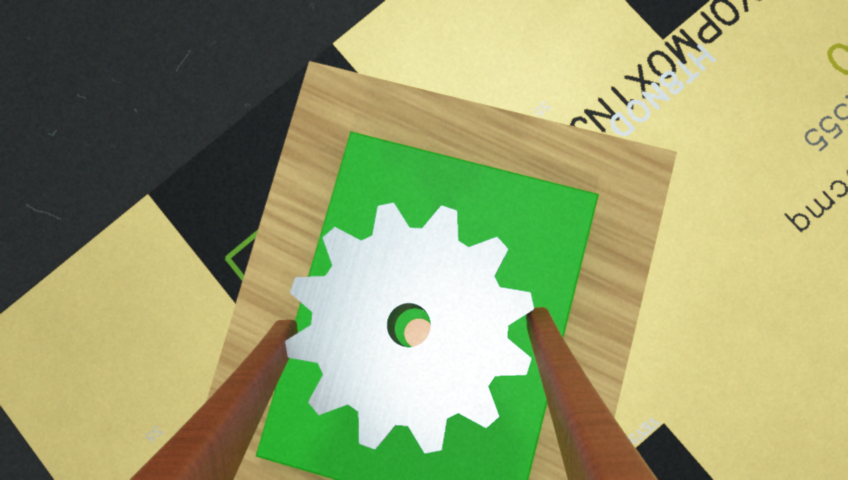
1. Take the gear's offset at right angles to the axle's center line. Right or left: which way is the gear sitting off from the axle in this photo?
left

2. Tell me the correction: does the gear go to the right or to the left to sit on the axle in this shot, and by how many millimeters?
To the right, 0.7 millimeters

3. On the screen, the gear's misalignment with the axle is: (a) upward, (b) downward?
(a) upward
